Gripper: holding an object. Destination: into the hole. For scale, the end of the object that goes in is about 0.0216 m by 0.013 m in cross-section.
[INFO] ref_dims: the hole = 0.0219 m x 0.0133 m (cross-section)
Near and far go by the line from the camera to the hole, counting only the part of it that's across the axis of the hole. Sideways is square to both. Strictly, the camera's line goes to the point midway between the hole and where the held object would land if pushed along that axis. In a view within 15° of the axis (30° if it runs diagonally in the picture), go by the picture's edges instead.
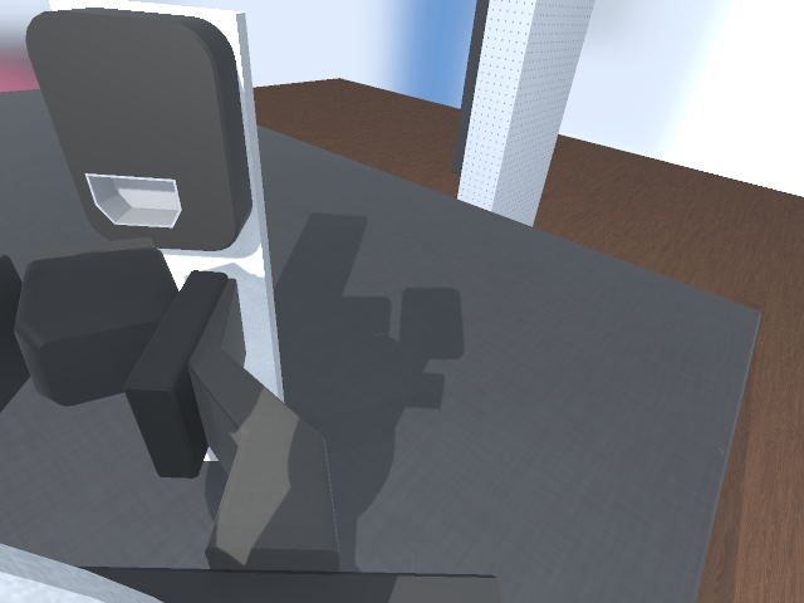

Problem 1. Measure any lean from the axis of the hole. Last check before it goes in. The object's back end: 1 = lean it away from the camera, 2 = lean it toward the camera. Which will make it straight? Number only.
1
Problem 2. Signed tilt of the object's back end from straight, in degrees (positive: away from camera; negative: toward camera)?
-28.0°
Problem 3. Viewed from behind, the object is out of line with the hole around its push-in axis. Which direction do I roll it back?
Counterclockwise
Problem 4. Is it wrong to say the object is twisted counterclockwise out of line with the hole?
Yes
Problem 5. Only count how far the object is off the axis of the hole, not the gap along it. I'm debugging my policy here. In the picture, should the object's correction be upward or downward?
Upward
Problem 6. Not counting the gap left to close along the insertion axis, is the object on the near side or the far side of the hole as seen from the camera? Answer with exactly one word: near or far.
near
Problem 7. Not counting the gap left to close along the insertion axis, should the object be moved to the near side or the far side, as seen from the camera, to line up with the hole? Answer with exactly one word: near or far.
far
